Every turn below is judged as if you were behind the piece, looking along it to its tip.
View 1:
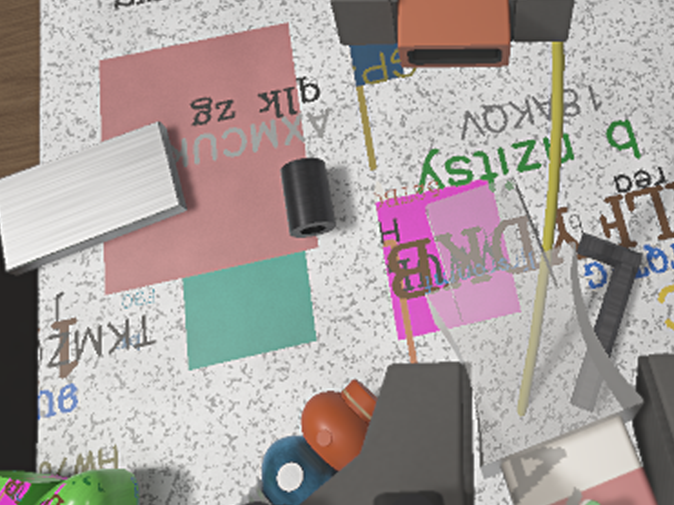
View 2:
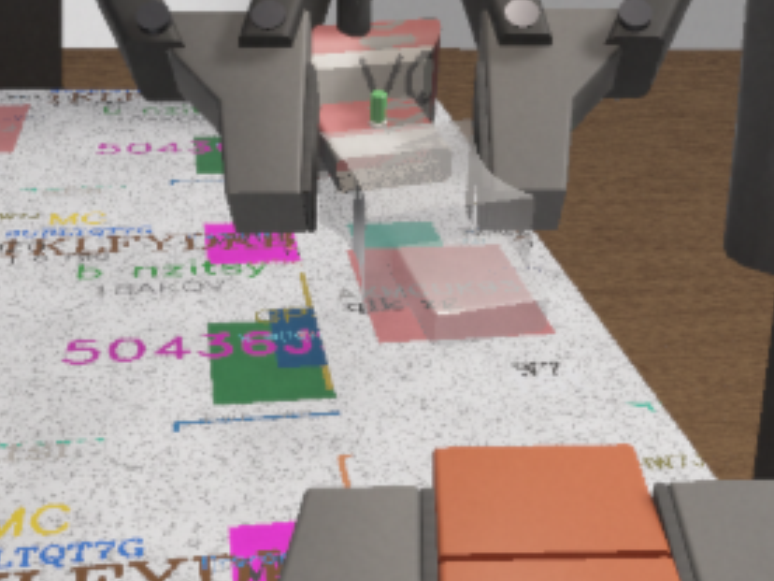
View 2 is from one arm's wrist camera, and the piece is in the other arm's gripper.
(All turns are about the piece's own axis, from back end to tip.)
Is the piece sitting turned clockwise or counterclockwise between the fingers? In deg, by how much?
Counterclockwise, 3.3 deg
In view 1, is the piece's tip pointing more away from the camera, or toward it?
Away
